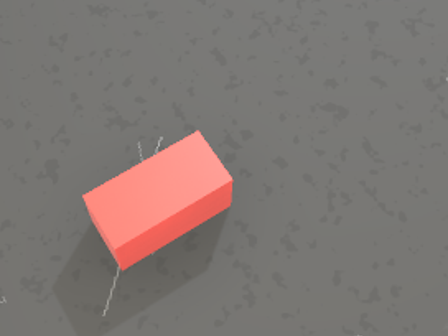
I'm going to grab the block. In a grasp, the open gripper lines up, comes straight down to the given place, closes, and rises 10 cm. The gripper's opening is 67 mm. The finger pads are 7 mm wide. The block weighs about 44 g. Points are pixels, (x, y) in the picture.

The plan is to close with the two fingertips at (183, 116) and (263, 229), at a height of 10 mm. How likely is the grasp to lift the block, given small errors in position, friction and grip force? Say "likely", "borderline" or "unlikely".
borderline
